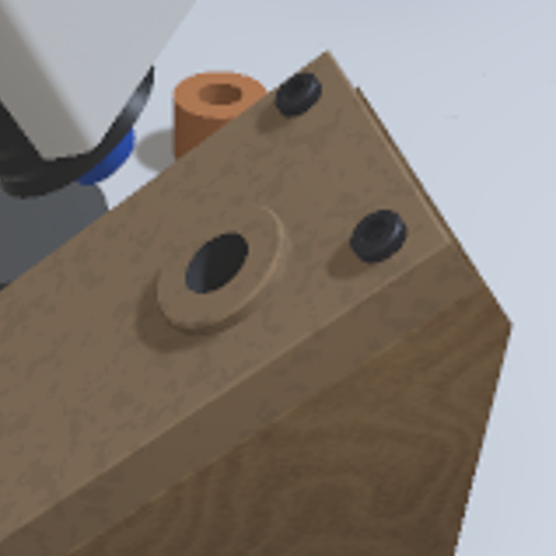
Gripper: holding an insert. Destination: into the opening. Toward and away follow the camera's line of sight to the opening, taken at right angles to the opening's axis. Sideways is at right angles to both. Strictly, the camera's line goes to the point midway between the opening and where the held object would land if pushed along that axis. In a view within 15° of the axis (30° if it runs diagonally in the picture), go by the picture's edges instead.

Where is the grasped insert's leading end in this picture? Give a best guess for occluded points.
(105, 156)
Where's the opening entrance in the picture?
(216, 262)
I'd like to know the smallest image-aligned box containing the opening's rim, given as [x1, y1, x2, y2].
[185, 232, 248, 293]
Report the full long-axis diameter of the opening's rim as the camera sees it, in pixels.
75 px
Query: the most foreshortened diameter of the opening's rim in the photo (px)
44 px
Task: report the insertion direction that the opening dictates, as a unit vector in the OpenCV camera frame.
[0.56, 0.50, 0.66]
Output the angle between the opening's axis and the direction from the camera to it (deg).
53.5 degrees
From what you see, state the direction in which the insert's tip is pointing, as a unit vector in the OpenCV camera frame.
[0.55, 0.51, 0.66]
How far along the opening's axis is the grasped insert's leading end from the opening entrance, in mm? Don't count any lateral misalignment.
17.8 mm
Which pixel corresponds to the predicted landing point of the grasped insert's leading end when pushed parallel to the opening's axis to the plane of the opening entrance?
(204, 264)
